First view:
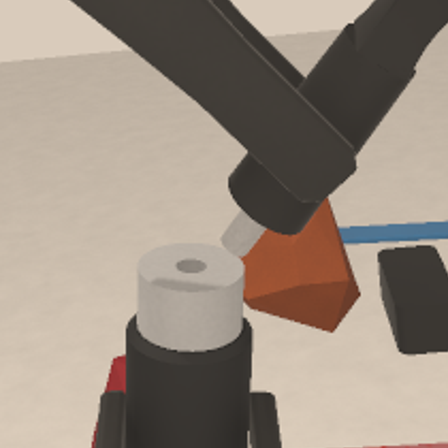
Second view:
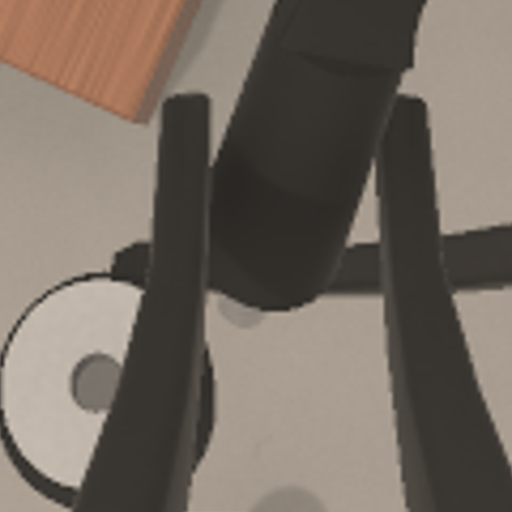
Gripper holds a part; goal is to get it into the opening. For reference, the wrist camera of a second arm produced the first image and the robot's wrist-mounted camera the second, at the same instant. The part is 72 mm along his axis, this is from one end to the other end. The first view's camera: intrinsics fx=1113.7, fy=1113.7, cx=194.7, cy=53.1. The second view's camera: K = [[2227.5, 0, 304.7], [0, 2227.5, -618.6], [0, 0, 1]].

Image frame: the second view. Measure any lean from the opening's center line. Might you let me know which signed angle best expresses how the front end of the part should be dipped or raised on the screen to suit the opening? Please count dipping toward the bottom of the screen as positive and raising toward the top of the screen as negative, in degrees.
-28°

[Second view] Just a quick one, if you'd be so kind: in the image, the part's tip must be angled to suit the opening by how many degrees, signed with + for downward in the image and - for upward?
-28°

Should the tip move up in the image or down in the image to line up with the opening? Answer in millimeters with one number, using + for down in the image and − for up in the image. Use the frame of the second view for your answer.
4.7

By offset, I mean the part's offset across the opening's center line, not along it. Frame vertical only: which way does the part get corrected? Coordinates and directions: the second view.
Toward the bottom

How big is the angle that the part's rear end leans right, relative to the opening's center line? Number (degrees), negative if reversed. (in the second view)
12

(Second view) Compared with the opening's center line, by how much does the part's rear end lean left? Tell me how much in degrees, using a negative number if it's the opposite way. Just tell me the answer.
-12
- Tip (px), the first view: [233, 245]
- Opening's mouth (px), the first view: [191, 266]
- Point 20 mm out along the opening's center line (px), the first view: [194, 126]
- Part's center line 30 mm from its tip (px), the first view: [371, 61]
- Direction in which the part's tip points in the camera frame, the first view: [-0.50, 0.76, 0.41]
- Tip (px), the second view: [242, 305]
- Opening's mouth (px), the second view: [97, 382]
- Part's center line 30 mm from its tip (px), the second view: [339, 35]
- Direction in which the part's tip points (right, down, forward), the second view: [-0.23, 0.81, 0.54]
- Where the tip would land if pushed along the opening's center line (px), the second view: [242, 314]
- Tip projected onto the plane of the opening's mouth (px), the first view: [231, 305]

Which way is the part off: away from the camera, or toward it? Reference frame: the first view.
toward
